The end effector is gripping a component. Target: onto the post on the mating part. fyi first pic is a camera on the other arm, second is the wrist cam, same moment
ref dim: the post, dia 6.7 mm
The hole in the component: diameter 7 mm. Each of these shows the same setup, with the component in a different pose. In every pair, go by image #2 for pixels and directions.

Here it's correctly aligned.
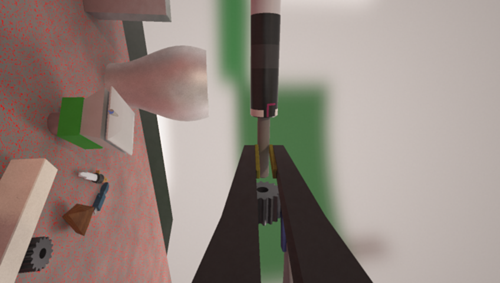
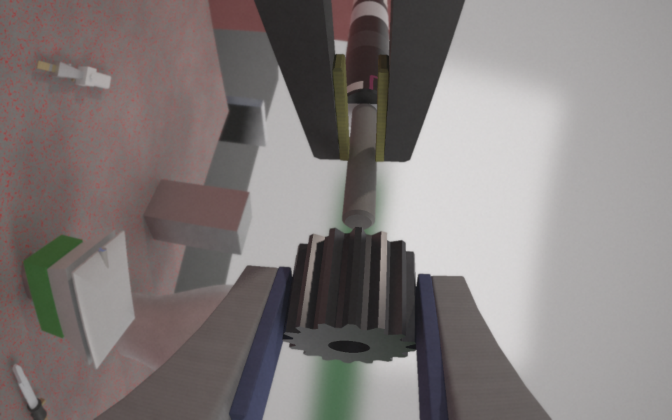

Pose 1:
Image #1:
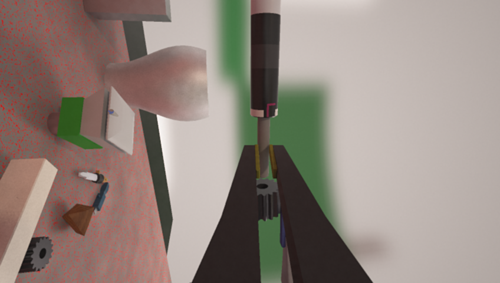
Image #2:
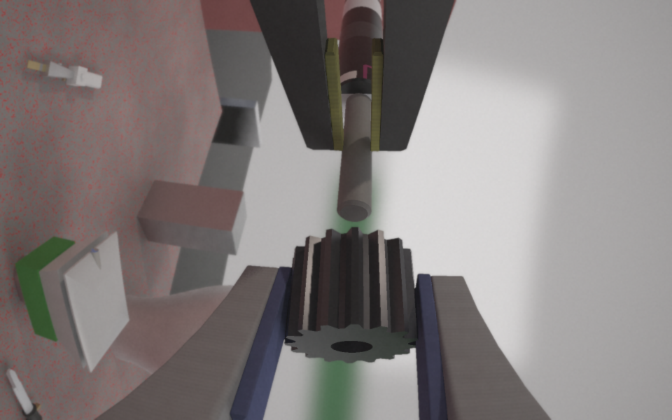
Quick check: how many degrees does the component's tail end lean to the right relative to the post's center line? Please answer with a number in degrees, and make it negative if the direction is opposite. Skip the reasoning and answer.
+2

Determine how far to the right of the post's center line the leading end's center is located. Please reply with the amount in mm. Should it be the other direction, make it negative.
+0.2
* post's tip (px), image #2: (353, 213)
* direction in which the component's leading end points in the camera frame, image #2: [0.03, -0.78, 0.62]
